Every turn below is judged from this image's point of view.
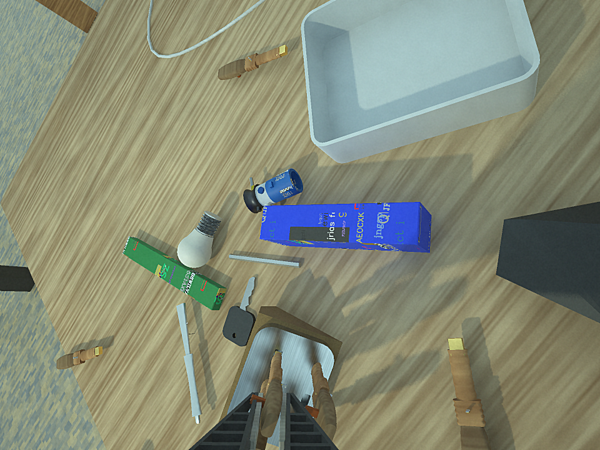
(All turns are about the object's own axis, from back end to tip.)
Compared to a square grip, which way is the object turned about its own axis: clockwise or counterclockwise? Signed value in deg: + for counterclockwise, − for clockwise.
-19

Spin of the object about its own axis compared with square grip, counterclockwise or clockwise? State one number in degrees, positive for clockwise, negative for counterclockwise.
19
